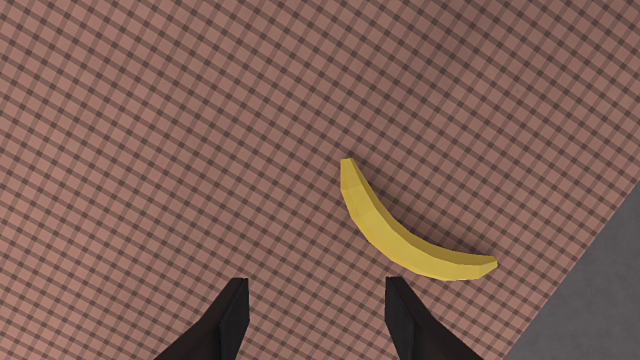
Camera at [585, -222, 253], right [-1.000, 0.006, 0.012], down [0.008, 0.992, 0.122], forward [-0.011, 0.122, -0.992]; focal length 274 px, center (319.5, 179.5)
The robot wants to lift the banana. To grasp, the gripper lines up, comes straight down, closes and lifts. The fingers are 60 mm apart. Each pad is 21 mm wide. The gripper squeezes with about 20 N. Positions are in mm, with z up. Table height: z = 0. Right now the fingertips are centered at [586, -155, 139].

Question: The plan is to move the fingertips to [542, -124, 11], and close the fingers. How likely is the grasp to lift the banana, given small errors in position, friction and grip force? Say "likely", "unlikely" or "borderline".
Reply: unlikely
